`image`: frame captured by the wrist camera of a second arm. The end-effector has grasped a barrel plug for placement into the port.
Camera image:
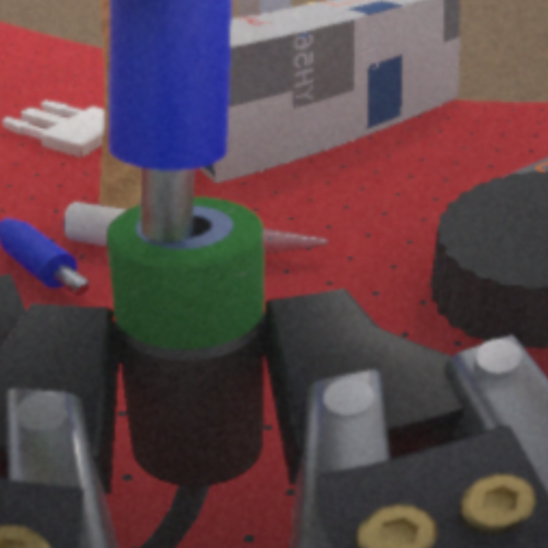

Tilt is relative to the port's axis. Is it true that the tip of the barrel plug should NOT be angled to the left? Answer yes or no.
yes
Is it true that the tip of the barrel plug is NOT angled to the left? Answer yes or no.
no
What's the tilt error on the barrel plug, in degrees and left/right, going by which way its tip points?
4° left
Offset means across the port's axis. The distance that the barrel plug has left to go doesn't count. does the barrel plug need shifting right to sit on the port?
yes
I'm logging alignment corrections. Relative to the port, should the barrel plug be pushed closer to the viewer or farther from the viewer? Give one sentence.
It should be pushed farther from the viewer.
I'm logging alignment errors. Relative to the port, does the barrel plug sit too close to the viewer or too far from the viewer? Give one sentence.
It sits too close to the viewer.
